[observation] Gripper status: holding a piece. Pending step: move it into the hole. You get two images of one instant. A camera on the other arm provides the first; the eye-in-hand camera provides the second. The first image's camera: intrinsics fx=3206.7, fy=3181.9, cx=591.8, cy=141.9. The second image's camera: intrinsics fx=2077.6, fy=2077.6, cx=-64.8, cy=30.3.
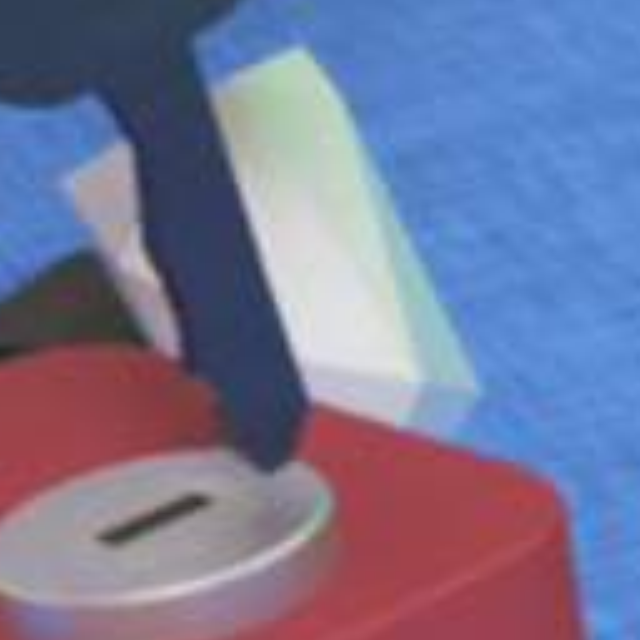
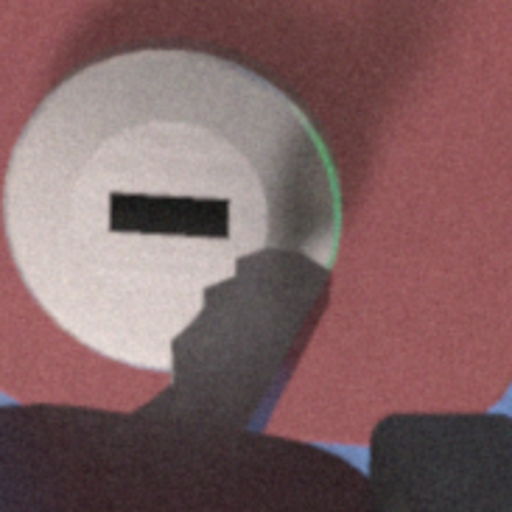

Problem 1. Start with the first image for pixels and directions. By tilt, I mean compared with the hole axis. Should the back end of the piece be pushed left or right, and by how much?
Right, 7°
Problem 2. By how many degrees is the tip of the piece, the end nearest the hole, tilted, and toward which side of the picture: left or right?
7° to the right
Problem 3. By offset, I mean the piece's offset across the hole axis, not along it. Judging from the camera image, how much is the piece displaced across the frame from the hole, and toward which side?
8.2 mm toward the right
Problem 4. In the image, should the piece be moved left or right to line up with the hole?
Left
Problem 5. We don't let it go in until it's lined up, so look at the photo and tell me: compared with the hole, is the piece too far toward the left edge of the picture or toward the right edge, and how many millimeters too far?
Toward the right edge, 8.2 mm
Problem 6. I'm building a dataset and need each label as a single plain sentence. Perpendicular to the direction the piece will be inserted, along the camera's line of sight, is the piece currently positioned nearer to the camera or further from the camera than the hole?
It is positioned further from the camera.
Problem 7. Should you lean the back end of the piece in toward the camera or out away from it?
away
